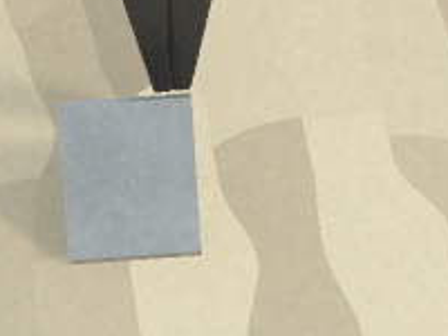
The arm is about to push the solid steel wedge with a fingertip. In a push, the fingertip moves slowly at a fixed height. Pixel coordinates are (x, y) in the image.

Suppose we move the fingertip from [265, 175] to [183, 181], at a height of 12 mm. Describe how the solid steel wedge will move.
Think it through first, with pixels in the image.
In the image, it goes mostly left.
The center of mass is at [129, 176]. Projected to the push's height, it's at [129, 181].
The push's line passes through the center of mass.
Pushing left, through the center of mass, slides it with almost no turn.
Answer: It slides along with almost no turn.
